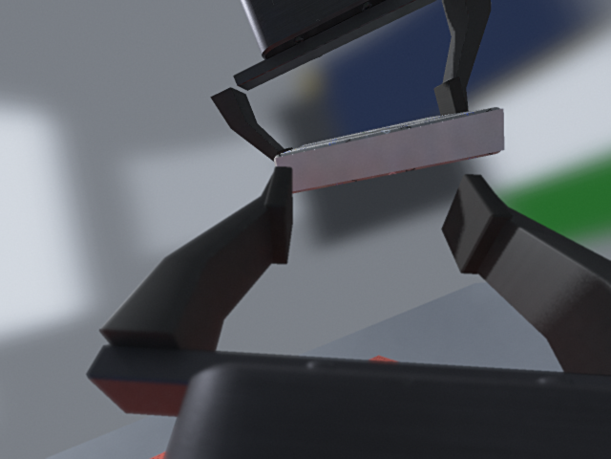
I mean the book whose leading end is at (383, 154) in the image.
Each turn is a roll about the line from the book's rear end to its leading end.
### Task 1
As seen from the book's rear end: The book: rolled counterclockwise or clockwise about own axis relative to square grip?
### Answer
counterclockwise
